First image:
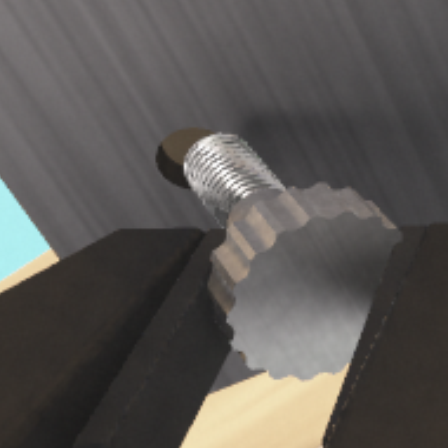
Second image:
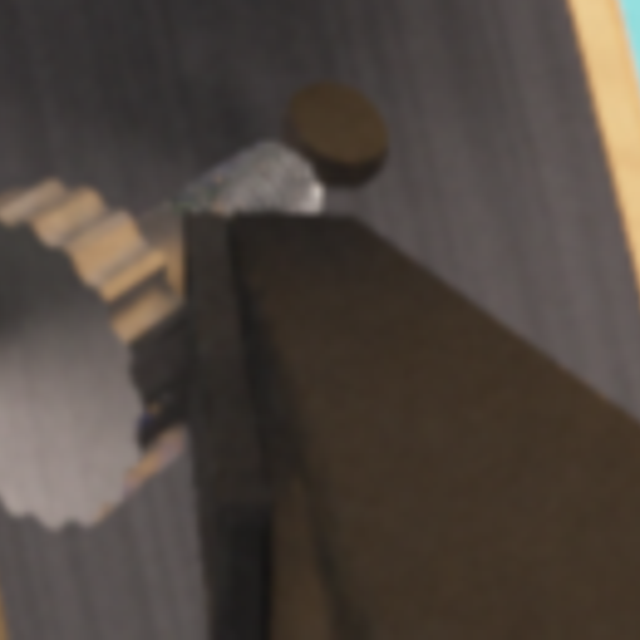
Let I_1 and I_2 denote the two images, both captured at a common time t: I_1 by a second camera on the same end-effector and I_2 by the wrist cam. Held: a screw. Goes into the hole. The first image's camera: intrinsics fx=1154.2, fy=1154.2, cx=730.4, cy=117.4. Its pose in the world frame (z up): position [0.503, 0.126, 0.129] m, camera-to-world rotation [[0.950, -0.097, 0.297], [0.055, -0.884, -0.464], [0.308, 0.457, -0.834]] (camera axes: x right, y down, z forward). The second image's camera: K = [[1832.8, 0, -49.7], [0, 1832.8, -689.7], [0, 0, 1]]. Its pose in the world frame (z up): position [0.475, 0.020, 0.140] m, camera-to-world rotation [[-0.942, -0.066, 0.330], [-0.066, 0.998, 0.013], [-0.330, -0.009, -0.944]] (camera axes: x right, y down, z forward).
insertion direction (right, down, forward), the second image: [0.33, 0.01, 0.94]
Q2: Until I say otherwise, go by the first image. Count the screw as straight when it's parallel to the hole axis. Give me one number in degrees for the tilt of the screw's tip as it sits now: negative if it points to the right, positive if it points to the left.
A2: +20.2°
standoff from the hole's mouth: 4.6 mm
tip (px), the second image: (280, 193)
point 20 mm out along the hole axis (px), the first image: (175, 282)
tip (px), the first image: (217, 161)
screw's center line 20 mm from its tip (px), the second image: (80, 327)
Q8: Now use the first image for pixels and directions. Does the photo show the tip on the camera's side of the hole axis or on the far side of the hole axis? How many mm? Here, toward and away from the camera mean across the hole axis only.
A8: camera's side, 2.6 mm
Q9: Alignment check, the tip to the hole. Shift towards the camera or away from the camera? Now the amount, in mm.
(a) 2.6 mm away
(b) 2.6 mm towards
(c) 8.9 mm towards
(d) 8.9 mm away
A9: a
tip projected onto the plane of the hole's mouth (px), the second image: (292, 159)
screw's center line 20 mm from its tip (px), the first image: (301, 266)
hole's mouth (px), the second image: (334, 135)
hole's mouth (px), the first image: (195, 159)
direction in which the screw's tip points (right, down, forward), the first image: [-0.63, -0.38, 0.68]
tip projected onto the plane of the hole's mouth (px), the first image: (220, 137)
